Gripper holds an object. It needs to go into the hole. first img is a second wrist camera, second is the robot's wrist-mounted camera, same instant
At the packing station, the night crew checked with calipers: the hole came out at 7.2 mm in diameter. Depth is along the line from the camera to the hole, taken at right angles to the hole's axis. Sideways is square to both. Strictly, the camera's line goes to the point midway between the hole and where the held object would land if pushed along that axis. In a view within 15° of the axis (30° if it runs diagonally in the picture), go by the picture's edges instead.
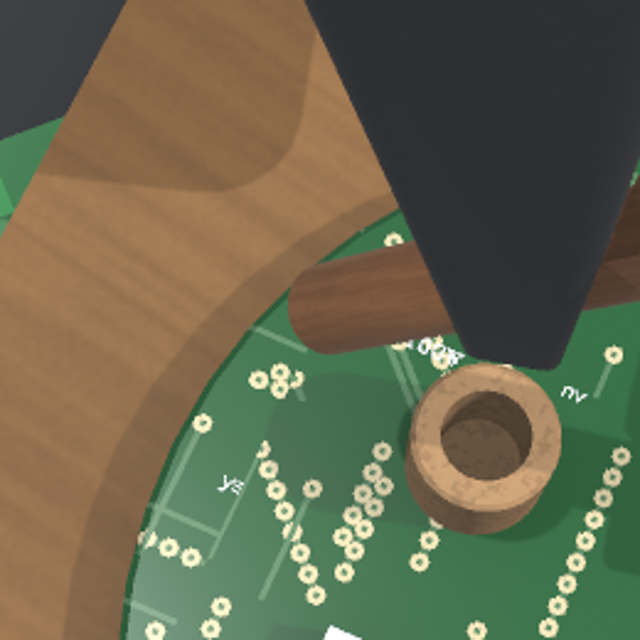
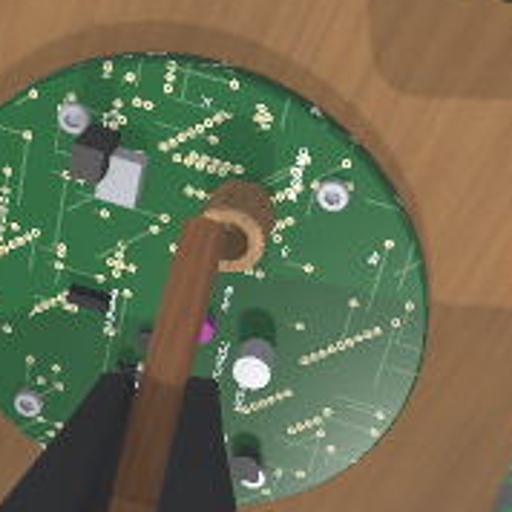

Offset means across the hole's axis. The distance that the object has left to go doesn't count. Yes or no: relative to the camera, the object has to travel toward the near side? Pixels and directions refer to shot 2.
No
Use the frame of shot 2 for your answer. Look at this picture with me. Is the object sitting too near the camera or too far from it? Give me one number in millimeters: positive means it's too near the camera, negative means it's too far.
+12 mm
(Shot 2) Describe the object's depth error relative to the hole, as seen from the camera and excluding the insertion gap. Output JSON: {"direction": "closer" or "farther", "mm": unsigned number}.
{"direction": "closer", "mm": 12}
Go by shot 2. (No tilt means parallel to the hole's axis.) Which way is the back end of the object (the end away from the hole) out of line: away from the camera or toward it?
Away from the camera
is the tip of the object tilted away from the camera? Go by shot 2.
no
